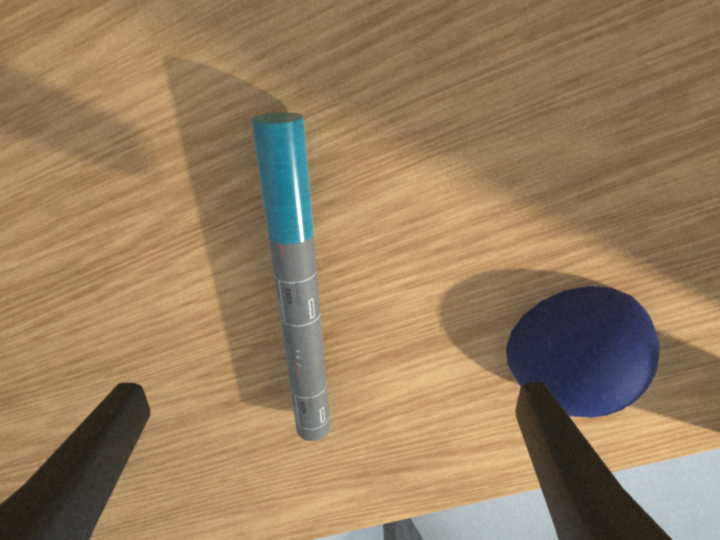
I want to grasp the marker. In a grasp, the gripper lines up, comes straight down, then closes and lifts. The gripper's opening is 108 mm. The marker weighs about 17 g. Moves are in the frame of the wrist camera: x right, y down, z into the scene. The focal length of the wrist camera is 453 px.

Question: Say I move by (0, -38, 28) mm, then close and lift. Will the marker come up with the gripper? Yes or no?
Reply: No
